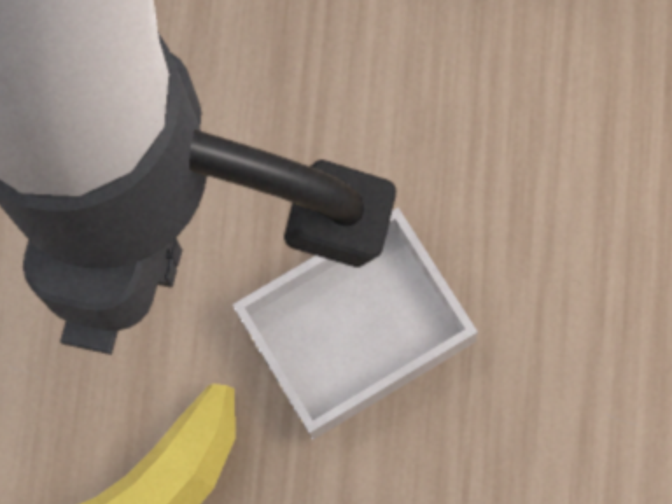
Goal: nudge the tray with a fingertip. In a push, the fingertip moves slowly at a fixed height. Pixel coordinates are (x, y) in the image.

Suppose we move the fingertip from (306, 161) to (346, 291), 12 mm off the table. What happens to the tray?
It slides along with almost no turn.
